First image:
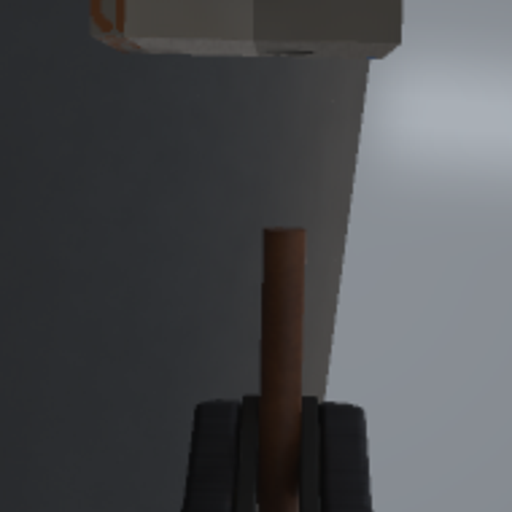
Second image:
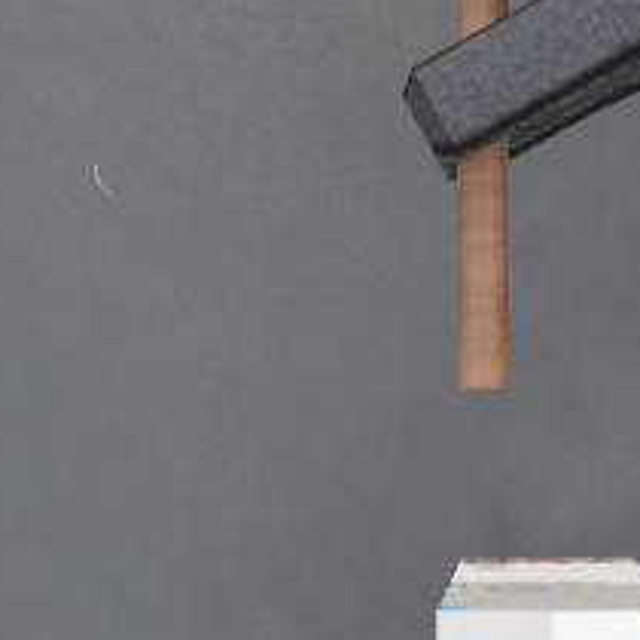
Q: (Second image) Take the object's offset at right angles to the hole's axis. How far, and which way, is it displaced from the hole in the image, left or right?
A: 3.5 mm left
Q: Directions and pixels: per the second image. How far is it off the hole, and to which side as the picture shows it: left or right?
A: 3.5 mm to the left
